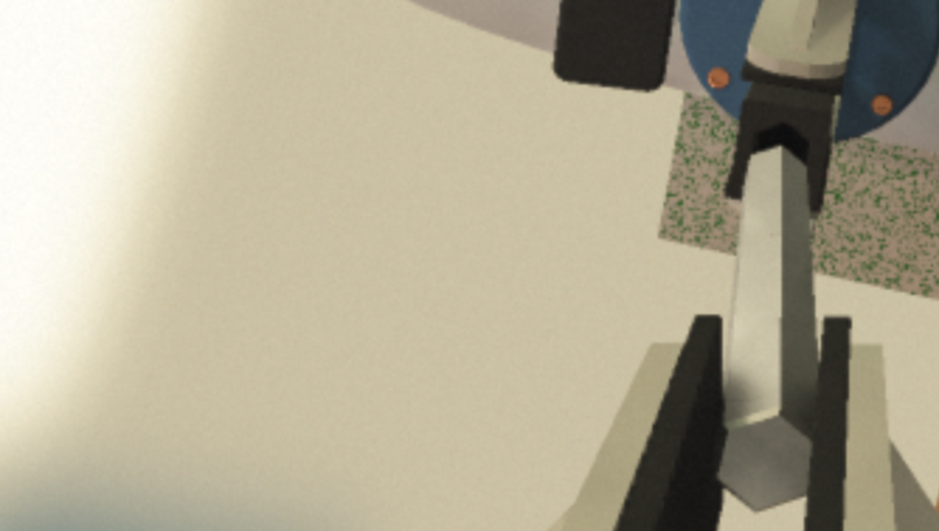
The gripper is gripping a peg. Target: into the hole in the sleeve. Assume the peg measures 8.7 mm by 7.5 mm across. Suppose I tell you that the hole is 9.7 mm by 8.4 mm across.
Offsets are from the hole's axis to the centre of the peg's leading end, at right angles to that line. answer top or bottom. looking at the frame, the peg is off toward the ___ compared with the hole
top
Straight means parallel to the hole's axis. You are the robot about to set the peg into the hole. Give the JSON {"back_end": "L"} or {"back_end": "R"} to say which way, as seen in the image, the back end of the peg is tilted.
{"back_end": "R"}
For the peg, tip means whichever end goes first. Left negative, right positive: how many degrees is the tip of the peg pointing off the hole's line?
-3°
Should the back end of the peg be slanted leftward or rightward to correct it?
It should be slanted leftward.
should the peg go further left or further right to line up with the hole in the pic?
further left
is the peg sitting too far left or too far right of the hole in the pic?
too far right
